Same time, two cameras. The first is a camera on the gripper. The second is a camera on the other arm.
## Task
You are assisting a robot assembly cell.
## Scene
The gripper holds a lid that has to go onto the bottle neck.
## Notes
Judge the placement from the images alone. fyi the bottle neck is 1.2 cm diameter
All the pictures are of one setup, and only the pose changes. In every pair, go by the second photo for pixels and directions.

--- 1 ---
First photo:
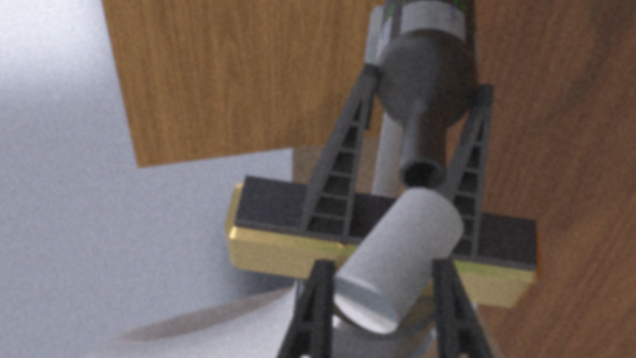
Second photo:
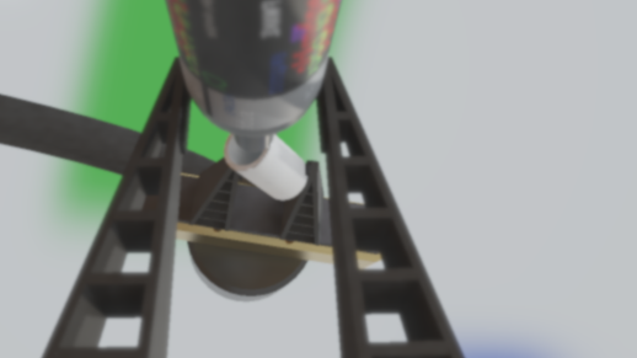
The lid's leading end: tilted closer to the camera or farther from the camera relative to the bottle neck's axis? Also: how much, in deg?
Farther, 7°

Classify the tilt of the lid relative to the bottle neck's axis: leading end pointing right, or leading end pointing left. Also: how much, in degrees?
Left, 27°

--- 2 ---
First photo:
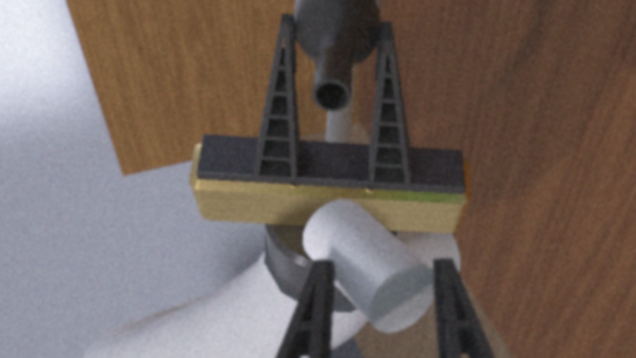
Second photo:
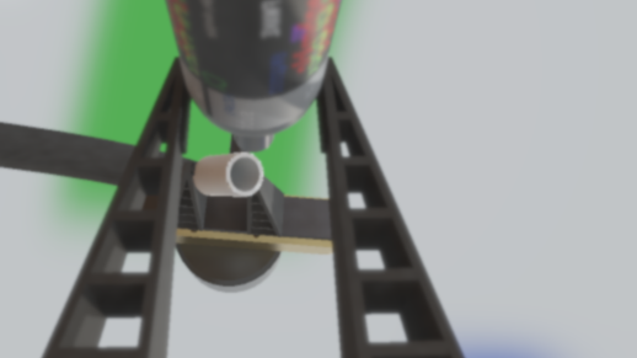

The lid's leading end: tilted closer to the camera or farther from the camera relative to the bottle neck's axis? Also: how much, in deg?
Closer, 16°

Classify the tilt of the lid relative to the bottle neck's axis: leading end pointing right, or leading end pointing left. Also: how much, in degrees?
Right, 30°

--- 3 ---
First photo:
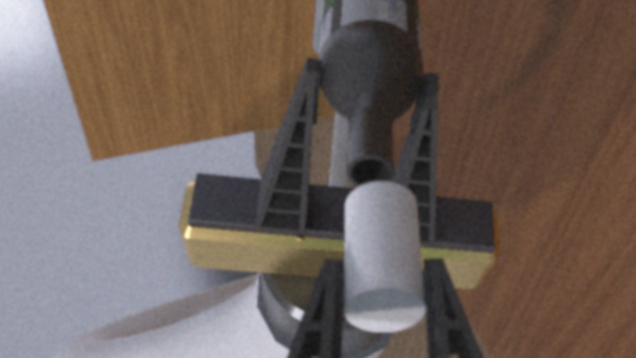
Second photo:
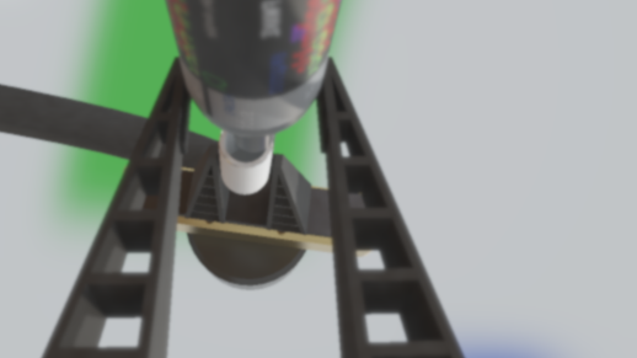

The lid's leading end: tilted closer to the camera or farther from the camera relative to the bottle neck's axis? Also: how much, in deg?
Farther, 1°

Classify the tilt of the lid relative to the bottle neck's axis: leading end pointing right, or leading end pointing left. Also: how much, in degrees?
Right, 2°

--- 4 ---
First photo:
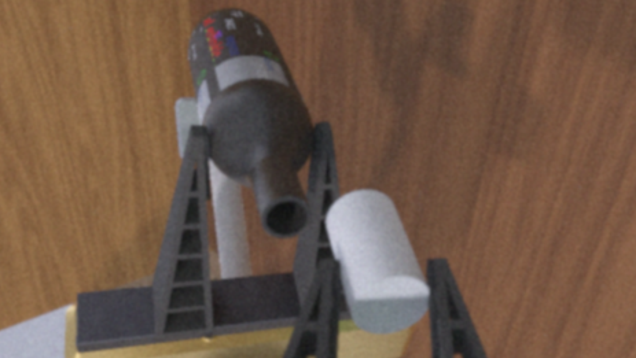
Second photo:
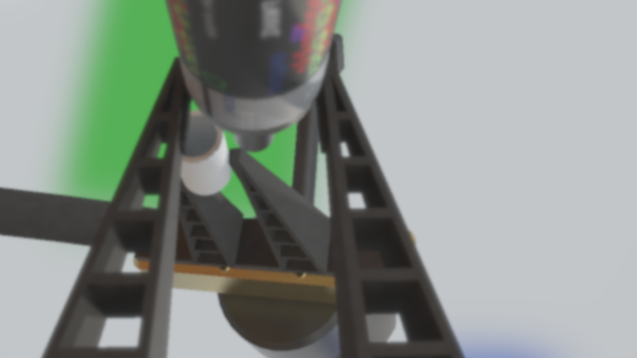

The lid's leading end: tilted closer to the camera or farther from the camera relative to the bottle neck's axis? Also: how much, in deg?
Farther, 5°

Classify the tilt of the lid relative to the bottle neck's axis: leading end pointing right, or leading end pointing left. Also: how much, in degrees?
Left, 2°

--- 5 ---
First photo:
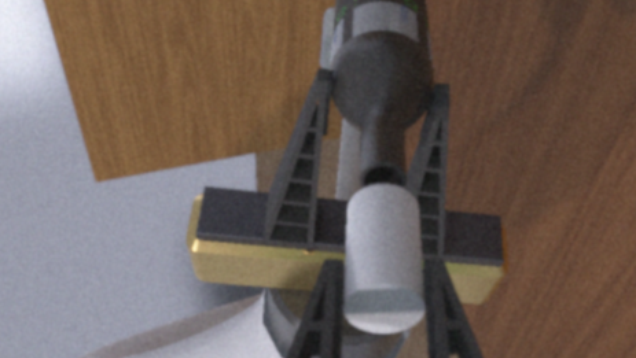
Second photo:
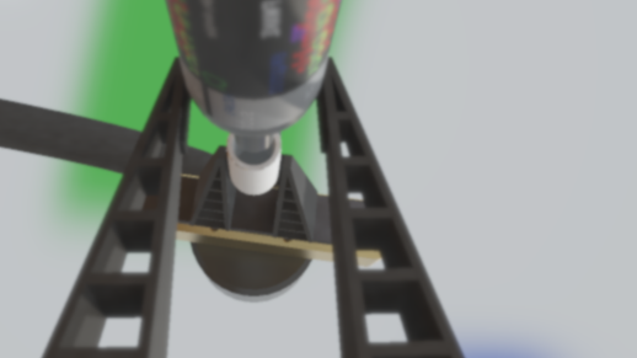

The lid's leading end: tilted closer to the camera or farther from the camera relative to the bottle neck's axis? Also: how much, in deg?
0°

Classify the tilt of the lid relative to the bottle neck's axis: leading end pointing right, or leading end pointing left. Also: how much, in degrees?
0°
